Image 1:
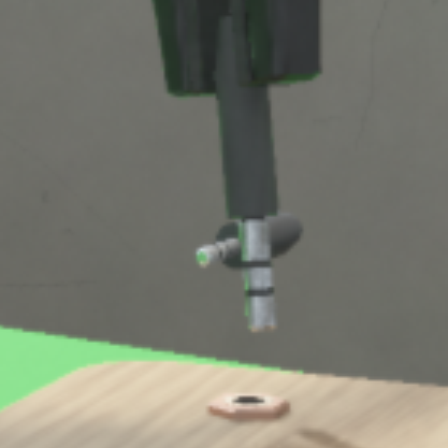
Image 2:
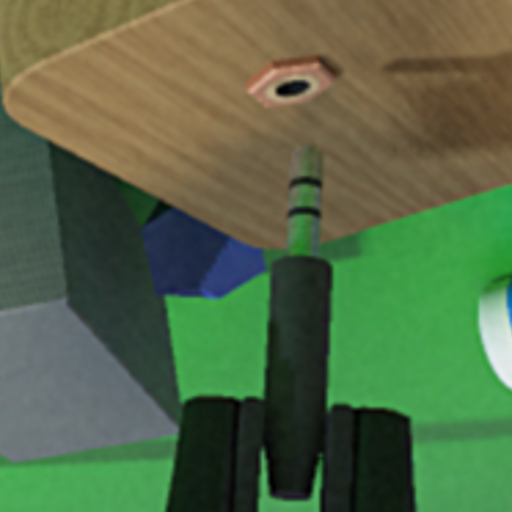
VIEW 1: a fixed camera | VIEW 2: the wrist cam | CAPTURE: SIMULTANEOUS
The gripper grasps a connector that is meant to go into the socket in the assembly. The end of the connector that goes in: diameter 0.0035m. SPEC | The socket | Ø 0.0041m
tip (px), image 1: (262, 330)
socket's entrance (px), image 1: (248, 400)
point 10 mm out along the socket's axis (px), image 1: (249, 321)
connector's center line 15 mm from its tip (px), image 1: (252, 208)
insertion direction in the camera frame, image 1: [0.00, 0.98, 0.21]
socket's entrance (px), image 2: (292, 88)
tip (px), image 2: (308, 149)
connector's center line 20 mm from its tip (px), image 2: (299, 320)
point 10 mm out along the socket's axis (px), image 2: (307, 169)
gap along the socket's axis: 8.5 mm
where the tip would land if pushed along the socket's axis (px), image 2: (294, 79)
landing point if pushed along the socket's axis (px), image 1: (262, 398)
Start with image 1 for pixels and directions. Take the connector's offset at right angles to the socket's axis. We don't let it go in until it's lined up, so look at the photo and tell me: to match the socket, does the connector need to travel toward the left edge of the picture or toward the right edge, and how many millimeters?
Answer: Toward the left edge, 1.7 mm
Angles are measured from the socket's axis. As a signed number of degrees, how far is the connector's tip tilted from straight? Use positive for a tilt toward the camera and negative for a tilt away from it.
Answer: +12°
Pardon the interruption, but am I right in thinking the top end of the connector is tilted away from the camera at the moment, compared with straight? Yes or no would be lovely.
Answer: Yes
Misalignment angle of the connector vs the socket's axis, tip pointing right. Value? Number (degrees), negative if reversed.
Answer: 5
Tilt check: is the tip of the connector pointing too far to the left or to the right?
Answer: right
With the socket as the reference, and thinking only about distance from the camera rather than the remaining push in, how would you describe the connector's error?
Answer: Further from the camera than the target
